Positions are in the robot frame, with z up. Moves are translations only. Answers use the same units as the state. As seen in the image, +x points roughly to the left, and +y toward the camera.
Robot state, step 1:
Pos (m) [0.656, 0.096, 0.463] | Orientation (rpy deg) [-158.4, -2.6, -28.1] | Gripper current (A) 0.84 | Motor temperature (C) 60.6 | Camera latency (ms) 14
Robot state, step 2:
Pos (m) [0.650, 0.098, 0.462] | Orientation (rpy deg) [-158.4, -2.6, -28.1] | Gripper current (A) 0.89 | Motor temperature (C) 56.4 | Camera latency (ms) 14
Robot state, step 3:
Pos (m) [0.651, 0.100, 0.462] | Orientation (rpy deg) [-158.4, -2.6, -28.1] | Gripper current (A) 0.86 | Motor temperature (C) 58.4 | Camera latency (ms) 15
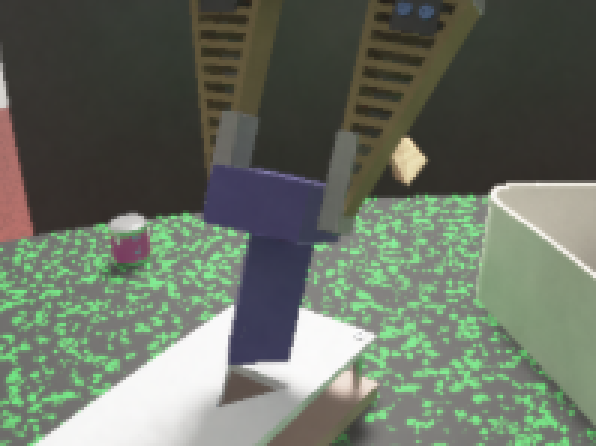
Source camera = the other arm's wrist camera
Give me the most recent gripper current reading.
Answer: 0.86 A
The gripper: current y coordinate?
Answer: 0.100
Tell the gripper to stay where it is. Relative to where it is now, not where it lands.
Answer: [0.000, 0.000, 0.000]
